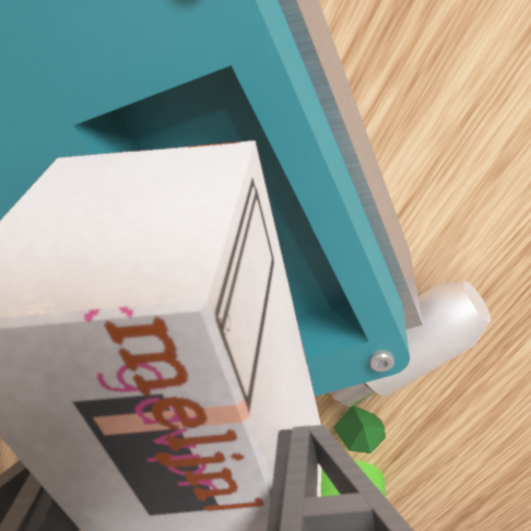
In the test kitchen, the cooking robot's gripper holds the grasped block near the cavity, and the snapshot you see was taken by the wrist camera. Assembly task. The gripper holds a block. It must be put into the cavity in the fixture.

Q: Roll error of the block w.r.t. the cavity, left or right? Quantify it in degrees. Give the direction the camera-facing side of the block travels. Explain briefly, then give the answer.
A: Across its leading end, its midline runs from [147, 329] to [292, 317]
Matched to the cavity, that would run from [156, 342] to [287, 303]
So it's rolled about 14° right
=> right, 14 deg
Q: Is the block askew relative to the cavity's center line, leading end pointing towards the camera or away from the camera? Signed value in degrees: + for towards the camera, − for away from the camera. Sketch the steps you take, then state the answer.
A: Leading end at [220, 323]
20 mm back along its center line: [189, 442]
If it were straight, that would be at [192, 445]
The difference has a component of 2.4 px towards the camera
At about 5.26 px/mm, that's 2.4 / 5.26 = 0.5 mm
Its rear end leans asin(0.5 / 20) = 1° that way, so its leading end points away from the camera
=> -1
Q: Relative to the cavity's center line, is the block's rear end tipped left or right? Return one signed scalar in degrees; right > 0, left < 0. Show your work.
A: Leading end at [220, 323]
20 mm back along its center line: [189, 442]
If it were straight, that would be at [192, 445]
The difference has a component of 3.4 px left
At about 9.48 px/mm, that's 3.4 / 9.48 = 0.4 mm
Its rear end leans asin(0.4 / 20) = 1° that way, so its leading end points right
=> -1
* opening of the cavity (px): [247, 252]
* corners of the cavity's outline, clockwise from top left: [73, 125], [231, 65], [368, 341], [257, 372]
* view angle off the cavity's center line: 36 deg
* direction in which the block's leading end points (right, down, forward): [-0.06, -0.66, 0.75]
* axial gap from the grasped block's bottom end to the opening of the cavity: 17.1 mm
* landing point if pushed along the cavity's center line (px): [236, 251]
